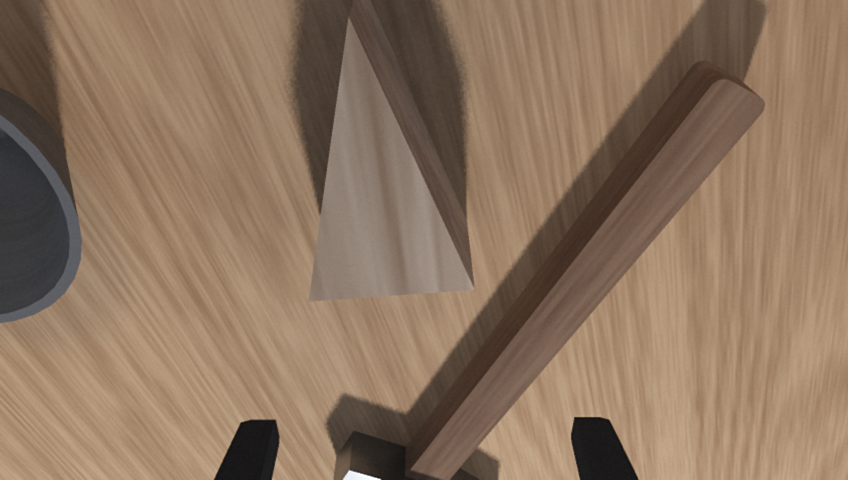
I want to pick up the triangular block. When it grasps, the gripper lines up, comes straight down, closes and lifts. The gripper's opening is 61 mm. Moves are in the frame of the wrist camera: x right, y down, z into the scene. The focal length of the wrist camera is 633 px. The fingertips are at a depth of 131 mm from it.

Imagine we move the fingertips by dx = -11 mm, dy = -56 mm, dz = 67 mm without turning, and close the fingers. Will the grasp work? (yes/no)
yes

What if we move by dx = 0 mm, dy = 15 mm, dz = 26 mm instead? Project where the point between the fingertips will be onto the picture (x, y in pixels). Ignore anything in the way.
(425, 457)

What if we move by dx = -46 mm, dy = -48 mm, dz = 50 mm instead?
(262, 207)

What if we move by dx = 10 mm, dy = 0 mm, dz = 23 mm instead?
(467, 397)

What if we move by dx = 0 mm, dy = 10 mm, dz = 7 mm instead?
(425, 466)
